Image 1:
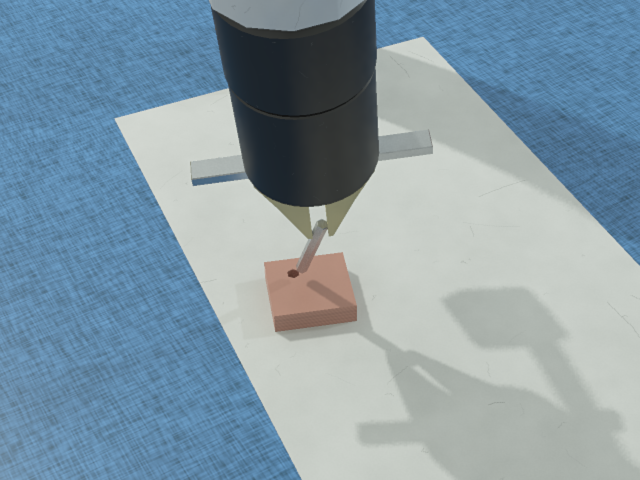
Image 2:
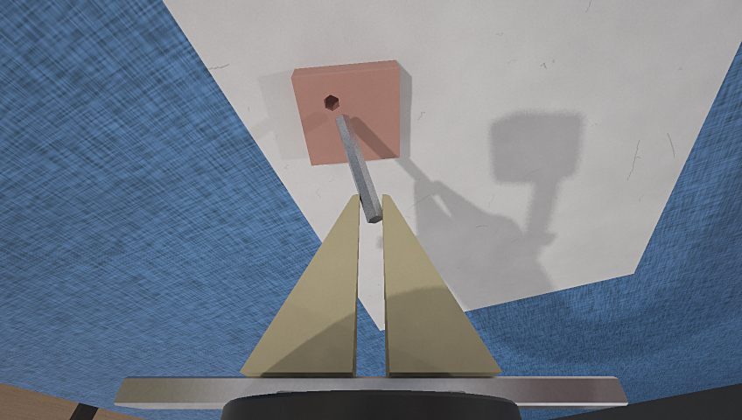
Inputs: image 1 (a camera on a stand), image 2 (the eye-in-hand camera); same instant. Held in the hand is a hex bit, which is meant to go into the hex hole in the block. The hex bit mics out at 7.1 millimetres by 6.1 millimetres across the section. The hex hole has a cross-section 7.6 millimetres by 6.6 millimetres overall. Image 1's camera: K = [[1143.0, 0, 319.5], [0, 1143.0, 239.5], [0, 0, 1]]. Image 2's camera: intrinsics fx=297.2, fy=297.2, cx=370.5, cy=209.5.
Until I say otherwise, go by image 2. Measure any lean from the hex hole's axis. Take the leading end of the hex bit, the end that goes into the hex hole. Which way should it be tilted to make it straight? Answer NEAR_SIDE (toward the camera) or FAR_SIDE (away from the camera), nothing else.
FAR_SIDE
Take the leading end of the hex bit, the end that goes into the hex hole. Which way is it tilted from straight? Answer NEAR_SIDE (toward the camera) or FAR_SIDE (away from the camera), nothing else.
NEAR_SIDE
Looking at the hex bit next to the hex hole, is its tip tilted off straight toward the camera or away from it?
Its tip is tilted off toward the camera.
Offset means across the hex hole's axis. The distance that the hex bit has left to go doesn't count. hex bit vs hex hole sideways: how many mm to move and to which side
5 mm, left
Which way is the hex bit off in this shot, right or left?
It's off to the right.
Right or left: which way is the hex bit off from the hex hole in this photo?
It's off to the right.
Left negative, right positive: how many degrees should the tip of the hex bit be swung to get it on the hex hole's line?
15°
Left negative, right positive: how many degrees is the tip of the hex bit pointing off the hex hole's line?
-15°
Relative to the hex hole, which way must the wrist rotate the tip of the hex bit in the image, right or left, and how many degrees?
Right, 15 degrees
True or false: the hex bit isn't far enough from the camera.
False
